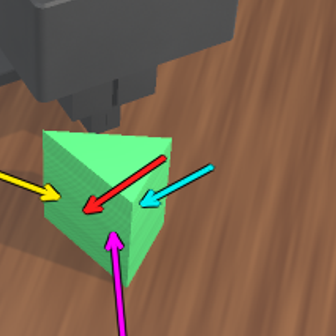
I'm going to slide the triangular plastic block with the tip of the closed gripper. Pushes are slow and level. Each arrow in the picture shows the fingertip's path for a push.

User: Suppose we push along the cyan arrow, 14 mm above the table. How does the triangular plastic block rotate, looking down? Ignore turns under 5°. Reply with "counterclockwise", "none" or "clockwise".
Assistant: clockwise
